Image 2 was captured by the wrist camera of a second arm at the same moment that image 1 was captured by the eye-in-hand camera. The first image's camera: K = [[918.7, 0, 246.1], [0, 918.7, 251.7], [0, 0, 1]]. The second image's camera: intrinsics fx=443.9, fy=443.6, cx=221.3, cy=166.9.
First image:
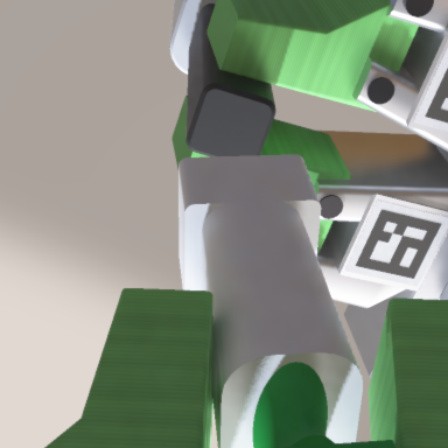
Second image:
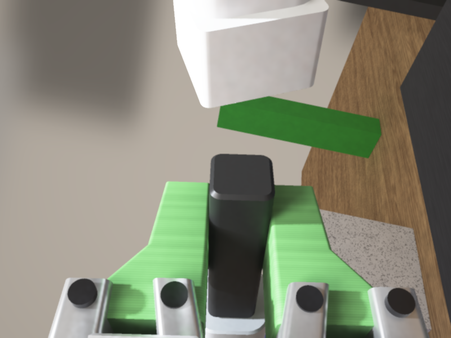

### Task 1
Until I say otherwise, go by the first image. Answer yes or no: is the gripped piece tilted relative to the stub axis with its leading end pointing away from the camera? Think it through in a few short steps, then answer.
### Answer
If it were straight, the gripped piece would be seen about 28° from end-on
It's seen about 32° from end-on
Its tail end leans 32 - 28 = 4° away from the camera, so its leading end points towards the camera
Final answer: No
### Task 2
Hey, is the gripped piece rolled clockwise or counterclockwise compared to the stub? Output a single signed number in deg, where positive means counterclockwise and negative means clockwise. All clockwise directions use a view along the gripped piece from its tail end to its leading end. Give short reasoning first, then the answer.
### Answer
Across its leading end, its midline runs from (178, 211) to (300, 207)
Matched to the stub, that would run from (181, 195) to (296, 222)
So it's rolled about 17° counterclockwise
Final answer: 17
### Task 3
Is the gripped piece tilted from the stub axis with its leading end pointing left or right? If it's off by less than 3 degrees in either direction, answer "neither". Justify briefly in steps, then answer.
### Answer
Leading end at (239, 209)
30 mm back along its center line: (273, 353)
If it were straight, that would be at (250, 340)
The difference has a component of 21.5 px right
At about 9.4 px/mm, that's 21.5 / 9.4 = 2.3 mm
Its tail end leans asin(2.3 / 30) = 4° that way, so its leading end points left
Final answer: Left
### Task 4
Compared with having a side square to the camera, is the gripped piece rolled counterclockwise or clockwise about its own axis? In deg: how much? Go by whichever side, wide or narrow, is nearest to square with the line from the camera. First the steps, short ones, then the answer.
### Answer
Across its leading end, its midline runs from (178, 211) to (300, 207)
Square to the camera, that would run from (180, 223) to (299, 195)
So it's rolled about 13° clockwise
Final answer: Clockwise, 13 degrees
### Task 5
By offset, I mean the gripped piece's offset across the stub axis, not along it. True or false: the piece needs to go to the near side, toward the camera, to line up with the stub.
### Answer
True
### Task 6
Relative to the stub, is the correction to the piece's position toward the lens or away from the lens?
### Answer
Toward the lens
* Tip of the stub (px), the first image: (230, 127)
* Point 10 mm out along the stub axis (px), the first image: (232, 154)
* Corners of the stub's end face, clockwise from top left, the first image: (208, 86), (274, 107), (251, 166), (188, 147)
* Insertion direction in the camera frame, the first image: [-0.04, -0.50, 0.86]
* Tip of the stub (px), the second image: (242, 173)
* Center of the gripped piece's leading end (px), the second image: (242, 63)
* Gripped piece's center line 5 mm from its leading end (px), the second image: (243, 34)
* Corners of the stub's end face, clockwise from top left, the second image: (214, 153), (268, 155), (272, 195), (213, 193)
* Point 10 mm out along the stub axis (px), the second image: (245, 133)
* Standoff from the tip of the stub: 24.3 mm
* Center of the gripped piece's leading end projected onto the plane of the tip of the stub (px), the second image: (234, 177)
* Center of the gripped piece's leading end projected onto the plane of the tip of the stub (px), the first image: (233, 137)
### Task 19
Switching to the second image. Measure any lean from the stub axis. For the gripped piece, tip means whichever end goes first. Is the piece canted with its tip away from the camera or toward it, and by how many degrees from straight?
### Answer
Tip away from the camera, 6°
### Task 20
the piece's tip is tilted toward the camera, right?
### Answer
no
